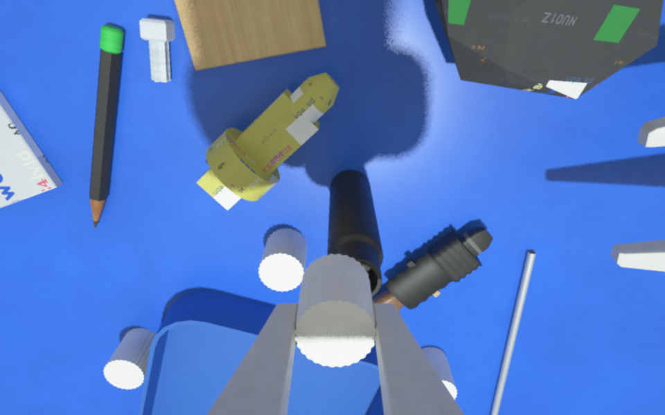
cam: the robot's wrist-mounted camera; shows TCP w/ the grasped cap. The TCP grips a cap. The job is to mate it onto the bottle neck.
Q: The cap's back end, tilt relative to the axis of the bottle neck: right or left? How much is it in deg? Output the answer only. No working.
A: 0 degrees
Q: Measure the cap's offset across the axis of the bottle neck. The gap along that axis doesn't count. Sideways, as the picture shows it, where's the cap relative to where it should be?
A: Too far left
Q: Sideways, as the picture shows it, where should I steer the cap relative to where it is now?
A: Further right
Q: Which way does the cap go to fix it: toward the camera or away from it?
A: Away from the camera, 1.8 mm.
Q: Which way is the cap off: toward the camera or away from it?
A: Toward the camera, 1.8 mm.
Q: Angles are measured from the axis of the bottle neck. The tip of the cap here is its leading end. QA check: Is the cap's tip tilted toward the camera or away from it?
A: The tip is tilted 3° away from the camera.
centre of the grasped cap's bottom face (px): (335, 283)
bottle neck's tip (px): (356, 281)
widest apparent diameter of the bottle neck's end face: 51 px
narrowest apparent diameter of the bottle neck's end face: 42 px
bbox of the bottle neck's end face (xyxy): [331, 260, 382, 301]
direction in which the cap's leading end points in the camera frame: [0.00, -0.37, 0.93]
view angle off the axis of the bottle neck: 35 degrees
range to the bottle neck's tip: 15.1 cm
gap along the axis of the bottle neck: 3.5 mm
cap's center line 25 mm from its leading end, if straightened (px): (335, 334)
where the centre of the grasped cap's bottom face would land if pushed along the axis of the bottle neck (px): (335, 277)
